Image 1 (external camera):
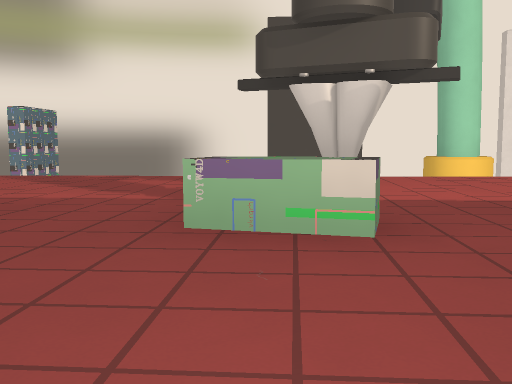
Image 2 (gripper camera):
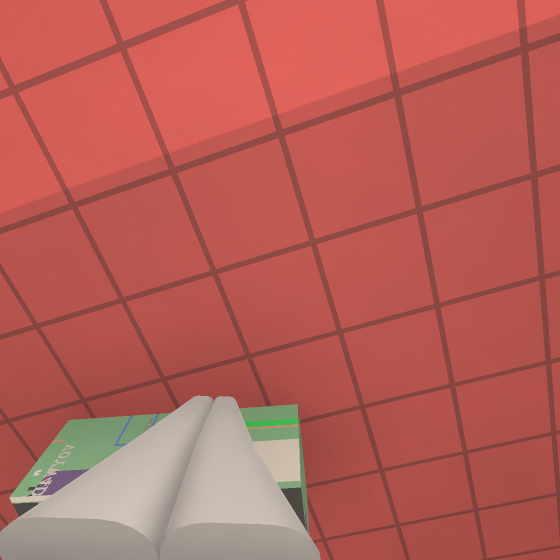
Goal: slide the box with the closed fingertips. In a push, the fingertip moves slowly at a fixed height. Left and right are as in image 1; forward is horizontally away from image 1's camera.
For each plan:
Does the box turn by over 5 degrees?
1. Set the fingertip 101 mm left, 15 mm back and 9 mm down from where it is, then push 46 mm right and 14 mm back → No.
